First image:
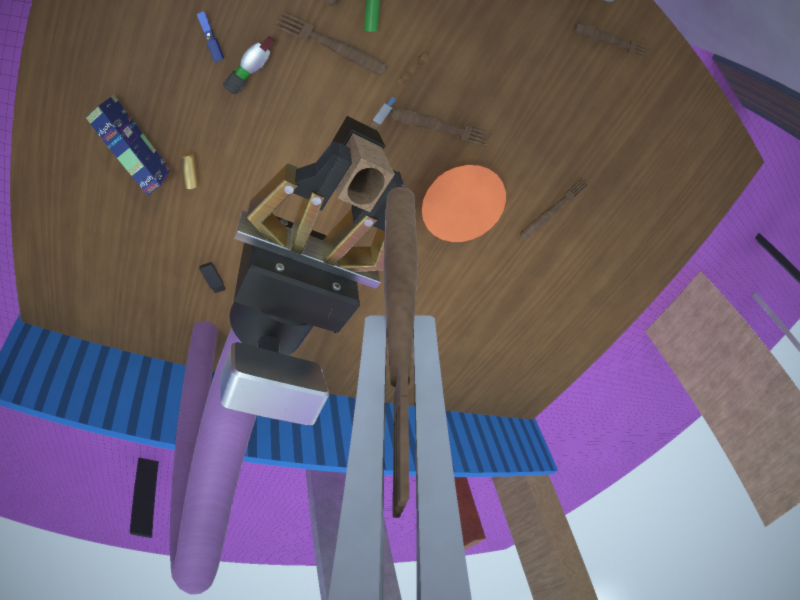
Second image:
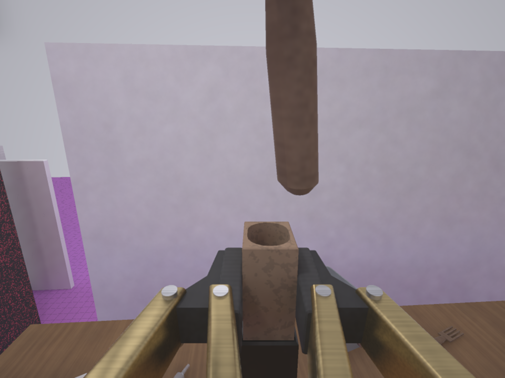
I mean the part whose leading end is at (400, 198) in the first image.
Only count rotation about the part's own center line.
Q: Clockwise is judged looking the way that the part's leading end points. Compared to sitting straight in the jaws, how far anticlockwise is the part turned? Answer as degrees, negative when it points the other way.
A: -6

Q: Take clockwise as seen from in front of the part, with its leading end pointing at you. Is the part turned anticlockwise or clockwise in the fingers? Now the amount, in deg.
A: anticlockwise, 6 degrees

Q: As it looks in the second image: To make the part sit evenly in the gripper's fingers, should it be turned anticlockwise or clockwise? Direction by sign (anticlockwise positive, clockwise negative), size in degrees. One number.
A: +6
